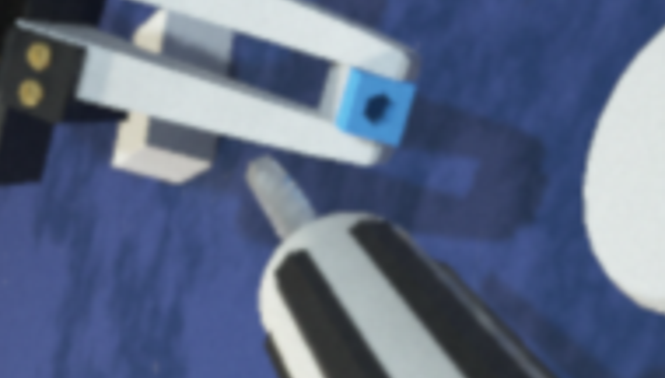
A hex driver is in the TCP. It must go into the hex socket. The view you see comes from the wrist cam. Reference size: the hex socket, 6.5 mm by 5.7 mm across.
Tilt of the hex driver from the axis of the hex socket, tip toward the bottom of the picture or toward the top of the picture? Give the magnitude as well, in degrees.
0°

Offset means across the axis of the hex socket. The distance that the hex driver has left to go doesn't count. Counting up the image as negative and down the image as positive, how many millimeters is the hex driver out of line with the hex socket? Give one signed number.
+8.5 mm

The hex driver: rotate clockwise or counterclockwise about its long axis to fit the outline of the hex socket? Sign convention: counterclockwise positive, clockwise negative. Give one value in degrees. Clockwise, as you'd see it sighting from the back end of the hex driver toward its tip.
0
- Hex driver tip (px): (263, 172)
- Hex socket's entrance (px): (379, 109)
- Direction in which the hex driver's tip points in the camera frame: [-0.03, -0.31, 0.95]
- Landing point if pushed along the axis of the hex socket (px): (252, 156)
